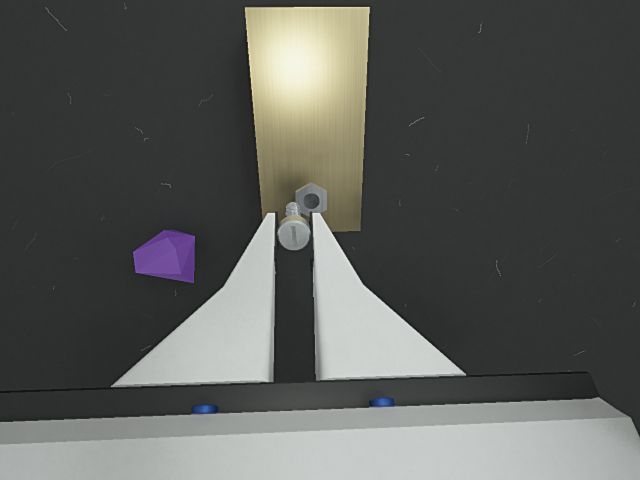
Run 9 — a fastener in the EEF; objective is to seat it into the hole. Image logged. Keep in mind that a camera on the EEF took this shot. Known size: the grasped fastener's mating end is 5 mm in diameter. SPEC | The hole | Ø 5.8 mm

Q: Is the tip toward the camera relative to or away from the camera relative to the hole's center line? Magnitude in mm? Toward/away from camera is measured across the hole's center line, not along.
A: Away, 1 mm
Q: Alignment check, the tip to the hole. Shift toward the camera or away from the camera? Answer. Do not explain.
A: Toward
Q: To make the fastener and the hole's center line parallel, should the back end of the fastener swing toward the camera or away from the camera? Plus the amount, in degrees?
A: 0 degrees
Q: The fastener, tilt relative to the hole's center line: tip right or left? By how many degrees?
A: Left, 1 degree
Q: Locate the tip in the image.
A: (292, 208)
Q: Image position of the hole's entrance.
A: (311, 201)
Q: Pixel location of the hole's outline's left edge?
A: (303, 201)
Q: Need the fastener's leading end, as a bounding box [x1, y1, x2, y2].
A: [285, 202, 299, 215]
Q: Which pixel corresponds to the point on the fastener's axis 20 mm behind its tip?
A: (293, 233)
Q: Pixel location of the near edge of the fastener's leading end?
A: (292, 202)
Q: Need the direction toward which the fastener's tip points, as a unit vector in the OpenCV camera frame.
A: [-0.09, -0.43, 0.90]
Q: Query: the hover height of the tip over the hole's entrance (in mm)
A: 4 mm
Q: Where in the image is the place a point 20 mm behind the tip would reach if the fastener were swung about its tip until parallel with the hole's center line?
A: (292, 233)
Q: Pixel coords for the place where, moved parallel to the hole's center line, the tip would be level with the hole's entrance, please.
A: (292, 204)
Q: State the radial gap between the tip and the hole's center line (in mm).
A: 7 mm
